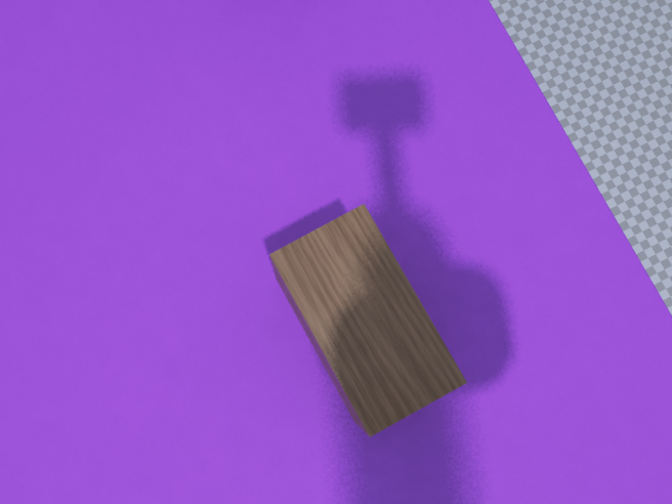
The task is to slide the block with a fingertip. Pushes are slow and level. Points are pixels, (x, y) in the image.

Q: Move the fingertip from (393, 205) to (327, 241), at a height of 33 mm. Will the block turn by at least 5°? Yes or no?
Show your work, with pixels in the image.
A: In the image, it goes mostly left.
The center of mass is at (358, 324).
The push's line passes above the center of mass.
Pushing left, above the center of mass, turns it counterclockwise.
Answer: Yes
